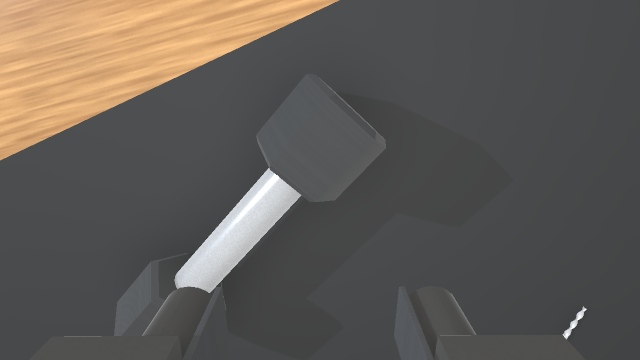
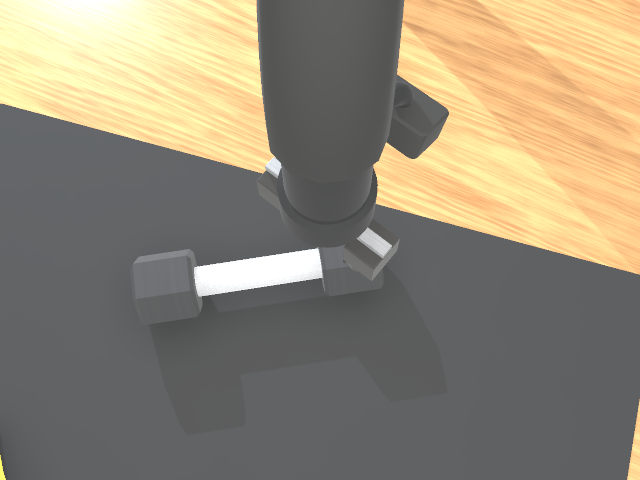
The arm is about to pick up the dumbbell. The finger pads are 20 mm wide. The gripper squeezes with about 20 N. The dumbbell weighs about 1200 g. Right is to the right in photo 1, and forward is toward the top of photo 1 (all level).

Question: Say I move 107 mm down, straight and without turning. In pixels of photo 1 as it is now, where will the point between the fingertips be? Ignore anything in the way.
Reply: (315, 180)

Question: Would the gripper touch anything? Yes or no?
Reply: Yes
